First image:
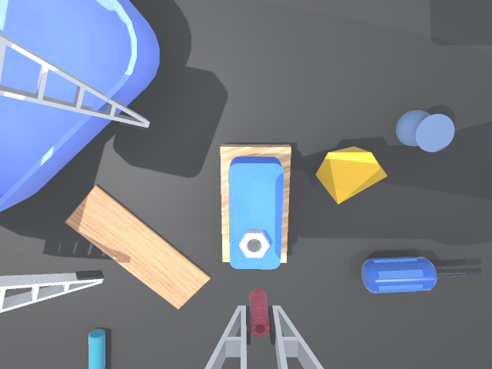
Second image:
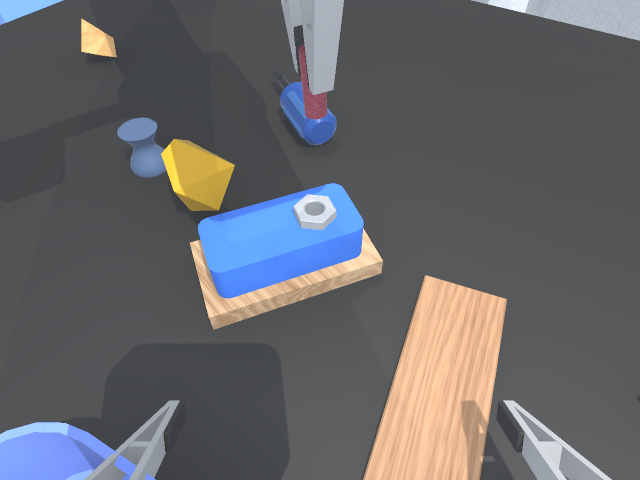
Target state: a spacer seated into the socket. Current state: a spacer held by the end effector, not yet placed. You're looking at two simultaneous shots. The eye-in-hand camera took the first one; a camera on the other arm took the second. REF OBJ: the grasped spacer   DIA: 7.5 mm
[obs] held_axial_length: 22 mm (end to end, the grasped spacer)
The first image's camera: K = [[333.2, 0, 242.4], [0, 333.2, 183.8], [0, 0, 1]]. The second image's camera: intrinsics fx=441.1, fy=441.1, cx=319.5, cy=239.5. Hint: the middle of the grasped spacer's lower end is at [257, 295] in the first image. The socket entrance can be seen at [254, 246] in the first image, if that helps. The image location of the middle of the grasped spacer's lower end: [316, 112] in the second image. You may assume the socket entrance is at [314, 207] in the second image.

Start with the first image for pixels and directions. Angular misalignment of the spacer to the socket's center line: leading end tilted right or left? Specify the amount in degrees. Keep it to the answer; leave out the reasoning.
1.2° left
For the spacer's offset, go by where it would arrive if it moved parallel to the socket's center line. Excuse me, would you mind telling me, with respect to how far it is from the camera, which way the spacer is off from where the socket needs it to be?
Too far from the camera
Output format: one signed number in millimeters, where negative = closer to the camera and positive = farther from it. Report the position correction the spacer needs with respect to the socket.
-2.2
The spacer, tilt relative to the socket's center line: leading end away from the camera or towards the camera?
away
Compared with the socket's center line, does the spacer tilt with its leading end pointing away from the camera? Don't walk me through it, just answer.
yes
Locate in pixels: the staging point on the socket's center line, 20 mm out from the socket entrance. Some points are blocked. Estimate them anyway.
[254, 264]
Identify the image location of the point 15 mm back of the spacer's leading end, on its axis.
[259, 317]
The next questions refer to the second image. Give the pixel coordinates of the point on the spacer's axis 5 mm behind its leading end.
[315, 99]
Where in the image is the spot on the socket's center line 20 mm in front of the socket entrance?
[313, 169]
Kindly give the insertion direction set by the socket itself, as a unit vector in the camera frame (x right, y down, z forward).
[0.02, 0.65, 0.76]
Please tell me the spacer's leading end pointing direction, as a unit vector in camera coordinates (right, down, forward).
[0.06, 0.65, 0.76]
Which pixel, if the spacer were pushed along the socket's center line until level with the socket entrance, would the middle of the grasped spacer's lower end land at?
[318, 204]
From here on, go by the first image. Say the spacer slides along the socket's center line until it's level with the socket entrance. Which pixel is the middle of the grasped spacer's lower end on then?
[255, 249]
